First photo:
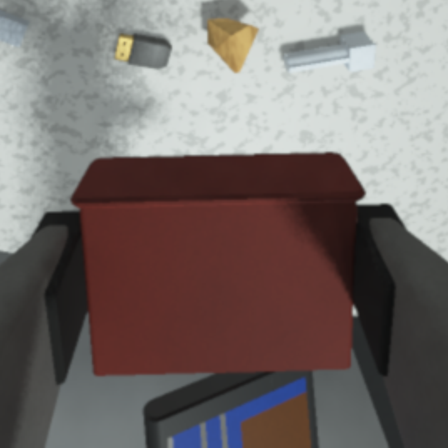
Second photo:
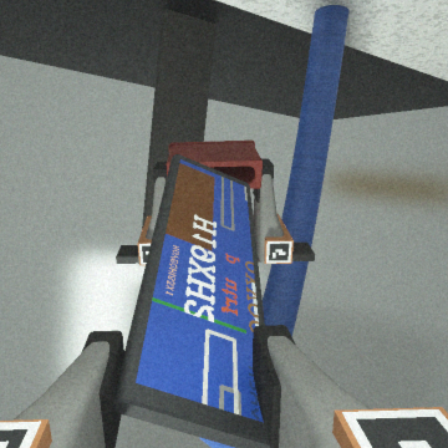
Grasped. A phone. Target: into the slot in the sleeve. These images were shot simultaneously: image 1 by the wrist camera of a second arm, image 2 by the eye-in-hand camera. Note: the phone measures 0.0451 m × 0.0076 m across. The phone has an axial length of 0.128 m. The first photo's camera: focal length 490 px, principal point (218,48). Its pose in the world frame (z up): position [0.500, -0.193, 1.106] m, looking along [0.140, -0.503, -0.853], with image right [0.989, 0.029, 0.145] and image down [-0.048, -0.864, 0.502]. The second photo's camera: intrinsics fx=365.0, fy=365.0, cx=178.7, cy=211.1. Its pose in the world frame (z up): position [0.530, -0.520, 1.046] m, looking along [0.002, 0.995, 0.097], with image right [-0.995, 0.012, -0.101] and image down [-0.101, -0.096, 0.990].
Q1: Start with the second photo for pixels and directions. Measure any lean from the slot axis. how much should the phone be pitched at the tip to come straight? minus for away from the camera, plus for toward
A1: -11°
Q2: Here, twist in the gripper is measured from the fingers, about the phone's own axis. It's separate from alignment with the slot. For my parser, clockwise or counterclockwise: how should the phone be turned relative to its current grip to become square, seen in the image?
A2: counterclockwise
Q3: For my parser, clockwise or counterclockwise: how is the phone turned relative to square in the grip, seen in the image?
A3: clockwise
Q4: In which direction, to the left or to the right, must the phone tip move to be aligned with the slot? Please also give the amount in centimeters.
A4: Right, 0.17 cm
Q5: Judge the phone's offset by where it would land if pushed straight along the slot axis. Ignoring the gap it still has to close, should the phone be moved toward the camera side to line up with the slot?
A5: No
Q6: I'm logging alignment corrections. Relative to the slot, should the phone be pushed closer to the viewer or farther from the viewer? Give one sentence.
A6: It should be pushed farther from the viewer.
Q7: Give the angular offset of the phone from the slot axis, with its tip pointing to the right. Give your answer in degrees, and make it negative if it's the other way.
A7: 5
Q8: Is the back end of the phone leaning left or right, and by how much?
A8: Left, 5°
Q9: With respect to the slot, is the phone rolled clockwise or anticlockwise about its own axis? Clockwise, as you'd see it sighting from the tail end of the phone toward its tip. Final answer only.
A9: Clockwise
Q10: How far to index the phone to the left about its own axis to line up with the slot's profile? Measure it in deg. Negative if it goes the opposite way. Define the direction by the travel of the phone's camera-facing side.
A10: 26
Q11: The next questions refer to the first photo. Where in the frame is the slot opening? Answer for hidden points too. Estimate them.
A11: (221,341)
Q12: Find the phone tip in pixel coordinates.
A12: (232,375)
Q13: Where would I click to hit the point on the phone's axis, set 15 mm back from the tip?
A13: (237,436)
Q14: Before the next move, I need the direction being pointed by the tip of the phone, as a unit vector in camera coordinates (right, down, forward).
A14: [-0.08, -1.00, 0.00]
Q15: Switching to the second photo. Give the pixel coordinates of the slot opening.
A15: (214,175)
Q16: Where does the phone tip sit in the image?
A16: (210,174)
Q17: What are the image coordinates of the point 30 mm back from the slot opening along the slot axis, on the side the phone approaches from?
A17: (216,194)
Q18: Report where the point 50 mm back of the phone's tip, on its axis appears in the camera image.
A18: (207,233)
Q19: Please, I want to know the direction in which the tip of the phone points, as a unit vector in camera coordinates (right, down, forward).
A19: [0.10, -0.59, 0.80]
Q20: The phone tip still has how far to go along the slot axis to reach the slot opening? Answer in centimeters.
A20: 1.56 cm
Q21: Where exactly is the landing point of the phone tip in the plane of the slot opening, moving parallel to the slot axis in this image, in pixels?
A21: (209,165)
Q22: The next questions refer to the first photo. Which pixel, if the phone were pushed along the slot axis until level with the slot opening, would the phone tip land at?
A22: (231,321)
